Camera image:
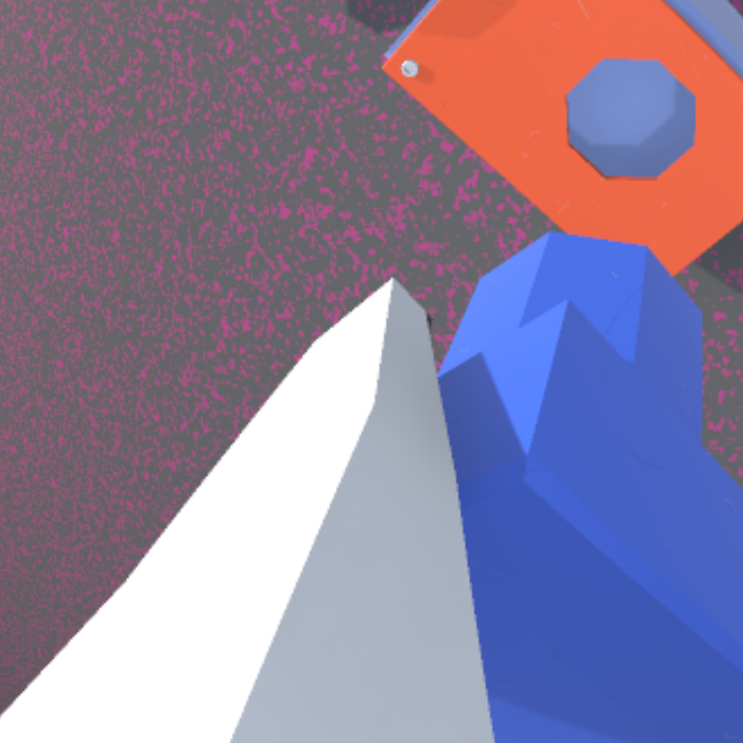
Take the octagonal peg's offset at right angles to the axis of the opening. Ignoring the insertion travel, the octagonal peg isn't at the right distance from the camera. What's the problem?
It's too close to the camera.
